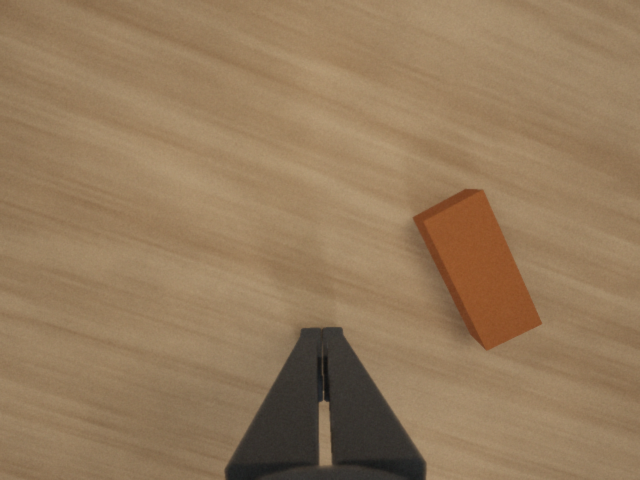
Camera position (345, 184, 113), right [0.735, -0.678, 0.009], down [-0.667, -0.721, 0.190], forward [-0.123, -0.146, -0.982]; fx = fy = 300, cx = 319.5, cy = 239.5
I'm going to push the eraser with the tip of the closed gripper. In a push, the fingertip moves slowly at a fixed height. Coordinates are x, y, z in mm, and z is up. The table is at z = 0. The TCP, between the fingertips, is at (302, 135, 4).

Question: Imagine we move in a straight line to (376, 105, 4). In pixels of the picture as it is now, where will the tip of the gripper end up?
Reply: (518, 280)

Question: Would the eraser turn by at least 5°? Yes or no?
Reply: Yes
